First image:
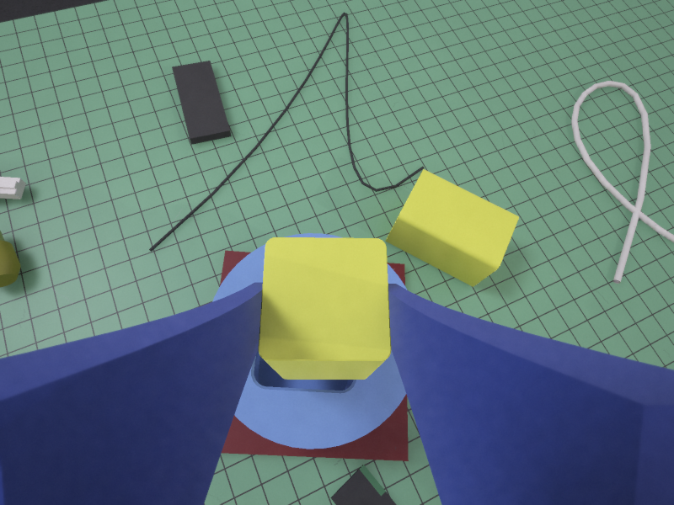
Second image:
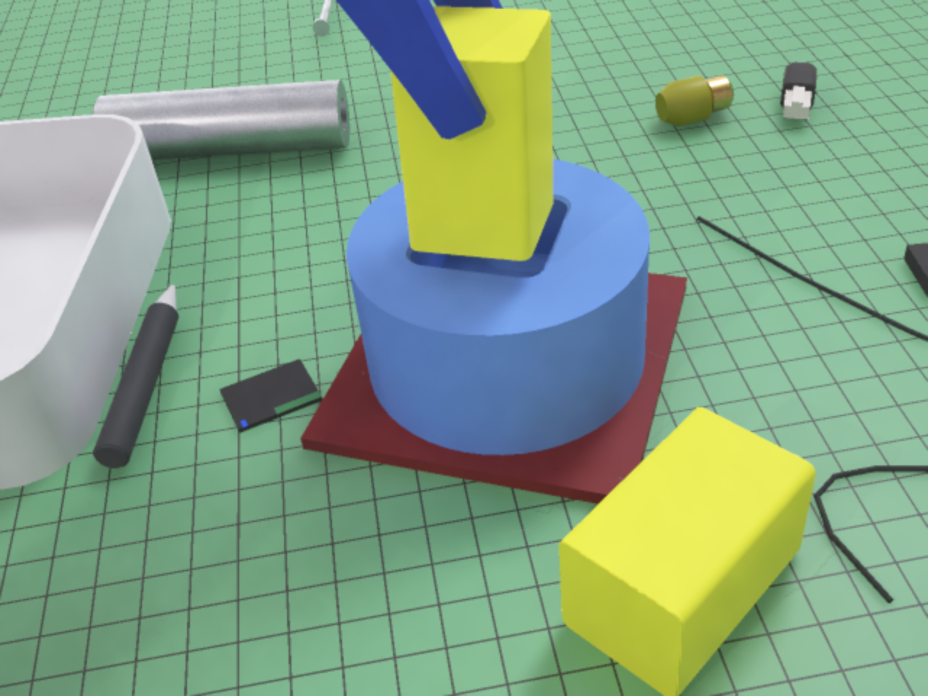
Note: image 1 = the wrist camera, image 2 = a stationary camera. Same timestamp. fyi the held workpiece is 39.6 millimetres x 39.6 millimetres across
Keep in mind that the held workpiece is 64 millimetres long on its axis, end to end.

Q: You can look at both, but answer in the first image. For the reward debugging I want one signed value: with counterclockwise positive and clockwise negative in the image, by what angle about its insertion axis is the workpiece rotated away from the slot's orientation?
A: 2°
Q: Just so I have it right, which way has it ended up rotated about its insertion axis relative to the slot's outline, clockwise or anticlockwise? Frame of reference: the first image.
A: Anticlockwise
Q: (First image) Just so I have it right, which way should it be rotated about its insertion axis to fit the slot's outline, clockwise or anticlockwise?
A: Clockwise
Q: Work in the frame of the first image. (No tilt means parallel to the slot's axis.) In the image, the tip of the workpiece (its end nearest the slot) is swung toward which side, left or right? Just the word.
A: right
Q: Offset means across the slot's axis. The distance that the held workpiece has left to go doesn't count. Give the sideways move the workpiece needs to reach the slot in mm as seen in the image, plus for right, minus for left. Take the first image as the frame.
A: -8 mm
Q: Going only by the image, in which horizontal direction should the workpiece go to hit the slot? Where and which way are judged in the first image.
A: Leftward
